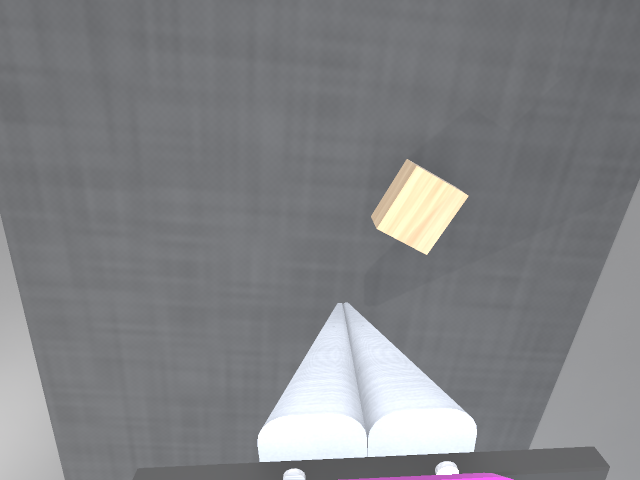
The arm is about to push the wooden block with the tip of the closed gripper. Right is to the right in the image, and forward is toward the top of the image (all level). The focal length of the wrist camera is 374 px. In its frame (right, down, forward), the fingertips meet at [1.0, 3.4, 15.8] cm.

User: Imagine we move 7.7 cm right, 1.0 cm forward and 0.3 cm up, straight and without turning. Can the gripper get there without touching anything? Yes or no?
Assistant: Yes

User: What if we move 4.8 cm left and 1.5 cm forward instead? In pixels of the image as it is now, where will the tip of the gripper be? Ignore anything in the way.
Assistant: [224, 290]

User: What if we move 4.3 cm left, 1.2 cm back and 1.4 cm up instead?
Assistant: [237, 366]
